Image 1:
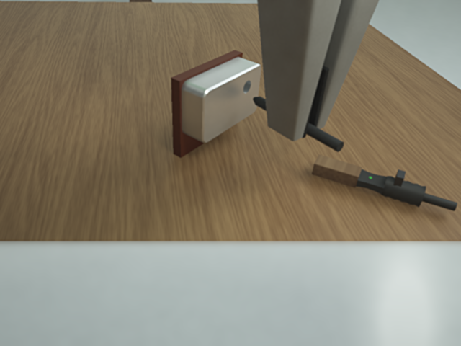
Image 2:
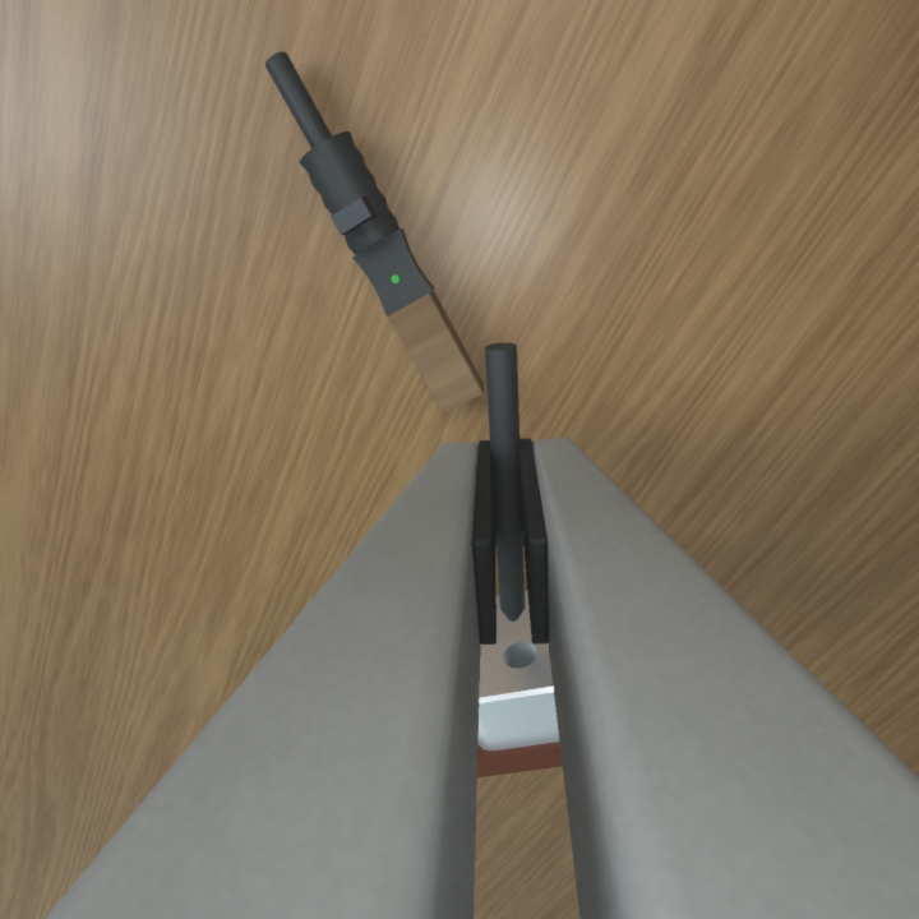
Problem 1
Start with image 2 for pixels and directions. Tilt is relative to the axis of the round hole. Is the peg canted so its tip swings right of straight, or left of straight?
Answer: Left
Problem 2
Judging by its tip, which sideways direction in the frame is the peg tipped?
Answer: Left
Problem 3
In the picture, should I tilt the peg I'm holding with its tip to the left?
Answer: No
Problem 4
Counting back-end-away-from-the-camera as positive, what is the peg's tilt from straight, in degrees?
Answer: -2 degrees
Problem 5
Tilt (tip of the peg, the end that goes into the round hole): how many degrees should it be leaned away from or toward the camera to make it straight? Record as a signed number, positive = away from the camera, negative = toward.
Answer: -2°
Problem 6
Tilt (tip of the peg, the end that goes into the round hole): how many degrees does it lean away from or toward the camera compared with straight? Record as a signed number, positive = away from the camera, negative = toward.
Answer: 2°
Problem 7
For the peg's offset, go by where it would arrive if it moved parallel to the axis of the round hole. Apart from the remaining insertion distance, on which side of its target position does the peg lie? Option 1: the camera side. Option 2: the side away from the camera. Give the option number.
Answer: 2
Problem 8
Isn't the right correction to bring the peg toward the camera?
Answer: Yes
